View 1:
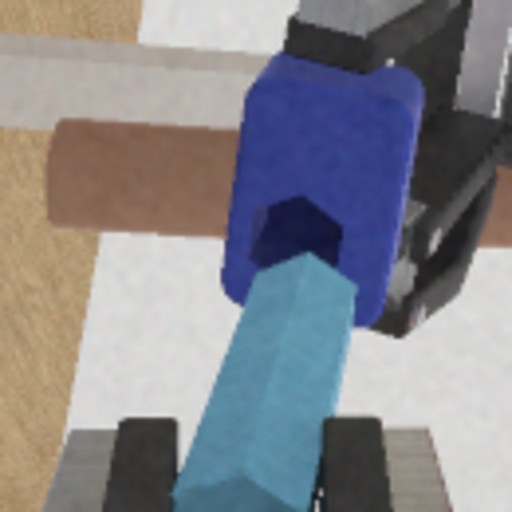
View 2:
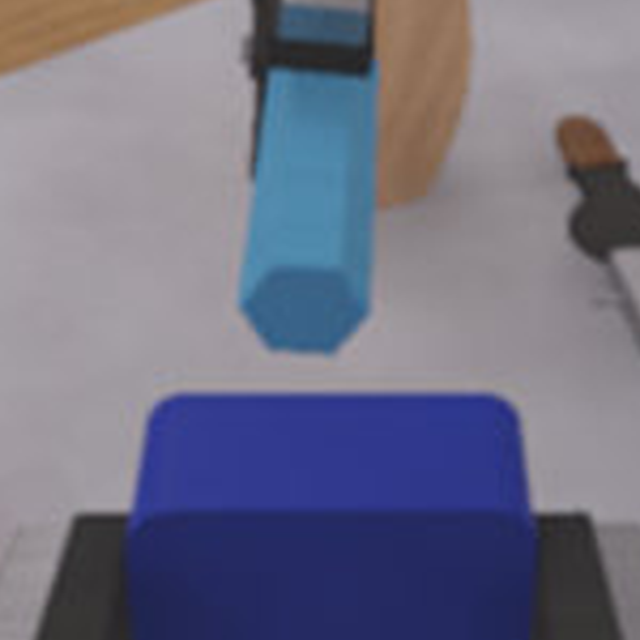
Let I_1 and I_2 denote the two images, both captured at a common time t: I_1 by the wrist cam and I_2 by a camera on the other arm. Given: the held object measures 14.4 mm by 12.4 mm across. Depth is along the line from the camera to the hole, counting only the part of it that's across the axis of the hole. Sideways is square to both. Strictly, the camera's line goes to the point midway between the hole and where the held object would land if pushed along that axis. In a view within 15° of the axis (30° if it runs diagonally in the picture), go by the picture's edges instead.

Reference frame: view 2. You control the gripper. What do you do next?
Tilt the held object's tail end 3° to the far side, pivoting on its tip. Twist it 3° clockwise, as seen from its tail end. Move the held object 1.7 mm left and 5.0 mm to the far side. Then guide it straight in.
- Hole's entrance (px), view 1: x=295, y=242
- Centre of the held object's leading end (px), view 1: x=304, y=304
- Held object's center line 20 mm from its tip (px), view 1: x=283, y=377
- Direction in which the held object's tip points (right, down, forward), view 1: [0.07, -0.26, 0.96]
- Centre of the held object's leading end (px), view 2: x=303, y=312
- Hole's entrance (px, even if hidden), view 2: x=276, y=494
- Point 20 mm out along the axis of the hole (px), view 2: x=285, y=362
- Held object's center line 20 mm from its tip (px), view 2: x=313, y=201
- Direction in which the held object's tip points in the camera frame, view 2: [0.01, 0.56, -0.83]
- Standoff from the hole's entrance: 22.3 mm
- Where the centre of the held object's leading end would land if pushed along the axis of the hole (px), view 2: x=296, y=456
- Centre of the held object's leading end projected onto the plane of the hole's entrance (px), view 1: x=331, y=236
